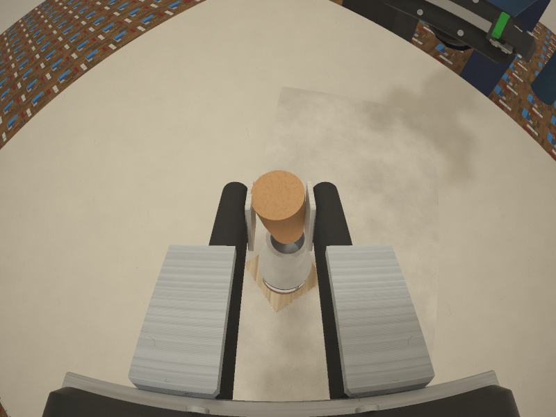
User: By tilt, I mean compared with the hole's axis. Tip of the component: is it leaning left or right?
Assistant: Right.

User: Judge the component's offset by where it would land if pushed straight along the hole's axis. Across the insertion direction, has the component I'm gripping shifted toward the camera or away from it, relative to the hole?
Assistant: It has shifted toward the camera.

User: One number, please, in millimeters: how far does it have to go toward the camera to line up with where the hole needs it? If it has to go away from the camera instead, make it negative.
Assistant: -4.5 mm
